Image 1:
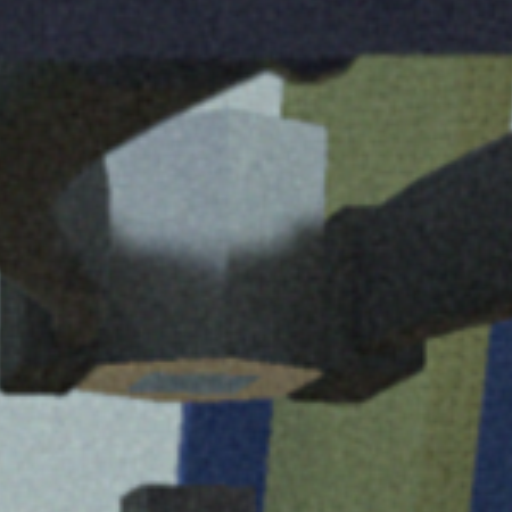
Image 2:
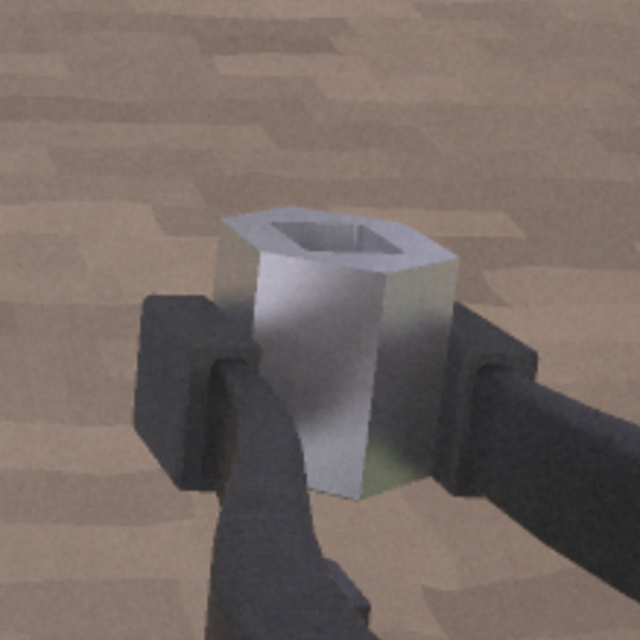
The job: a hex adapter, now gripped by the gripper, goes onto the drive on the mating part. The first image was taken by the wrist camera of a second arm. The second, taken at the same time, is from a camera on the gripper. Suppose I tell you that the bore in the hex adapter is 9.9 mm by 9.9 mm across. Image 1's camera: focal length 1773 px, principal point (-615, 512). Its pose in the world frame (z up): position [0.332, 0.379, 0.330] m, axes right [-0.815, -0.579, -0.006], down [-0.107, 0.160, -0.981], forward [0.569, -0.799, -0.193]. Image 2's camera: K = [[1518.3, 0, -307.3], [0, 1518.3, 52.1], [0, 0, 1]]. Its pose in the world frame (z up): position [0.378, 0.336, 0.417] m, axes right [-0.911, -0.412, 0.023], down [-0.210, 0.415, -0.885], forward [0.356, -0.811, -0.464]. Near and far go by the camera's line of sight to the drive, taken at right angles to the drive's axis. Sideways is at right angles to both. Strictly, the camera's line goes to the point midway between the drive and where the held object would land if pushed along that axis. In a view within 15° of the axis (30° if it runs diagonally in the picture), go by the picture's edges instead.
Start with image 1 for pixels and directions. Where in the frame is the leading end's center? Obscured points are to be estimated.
(192, 383)
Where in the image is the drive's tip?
(185, 492)
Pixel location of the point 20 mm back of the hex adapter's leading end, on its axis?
(195, 175)
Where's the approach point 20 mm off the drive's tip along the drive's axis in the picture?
(187, 275)
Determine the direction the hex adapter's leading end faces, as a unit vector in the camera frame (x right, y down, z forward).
[-0.06, 0.99, -0.10]
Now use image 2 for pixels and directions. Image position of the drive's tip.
(305, 580)
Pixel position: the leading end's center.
(311, 451)
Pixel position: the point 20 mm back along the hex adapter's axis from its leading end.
(332, 265)
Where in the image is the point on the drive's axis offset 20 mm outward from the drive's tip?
(324, 390)
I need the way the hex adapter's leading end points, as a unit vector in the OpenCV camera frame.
[-0.03, 0.98, 0.18]
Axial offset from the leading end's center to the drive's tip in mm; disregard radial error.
11.1 mm
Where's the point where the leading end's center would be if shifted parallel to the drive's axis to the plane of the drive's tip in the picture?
(301, 553)
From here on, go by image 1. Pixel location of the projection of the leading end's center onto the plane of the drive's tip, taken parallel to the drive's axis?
(191, 501)
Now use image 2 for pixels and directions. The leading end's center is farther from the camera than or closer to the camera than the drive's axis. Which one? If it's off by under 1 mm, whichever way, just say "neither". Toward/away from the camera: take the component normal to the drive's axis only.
Farther
